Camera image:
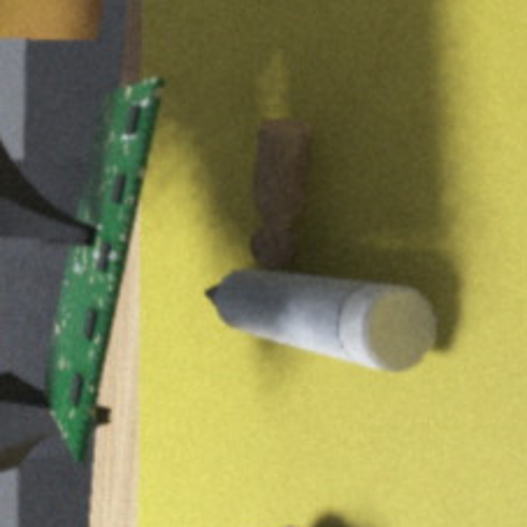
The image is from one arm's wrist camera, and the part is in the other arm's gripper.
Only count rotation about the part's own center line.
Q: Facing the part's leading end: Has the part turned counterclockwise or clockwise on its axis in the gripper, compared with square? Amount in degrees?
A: clockwise, 15°
